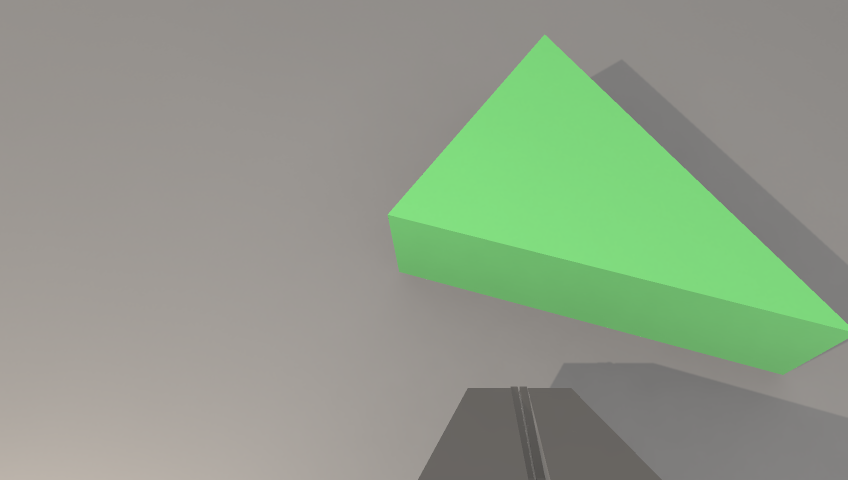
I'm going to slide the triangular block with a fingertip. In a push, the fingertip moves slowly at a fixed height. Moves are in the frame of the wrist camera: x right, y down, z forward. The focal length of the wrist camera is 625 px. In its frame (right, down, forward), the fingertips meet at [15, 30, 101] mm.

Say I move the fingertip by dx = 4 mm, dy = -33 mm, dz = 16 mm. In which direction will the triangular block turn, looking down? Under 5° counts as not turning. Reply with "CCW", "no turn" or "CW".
CW
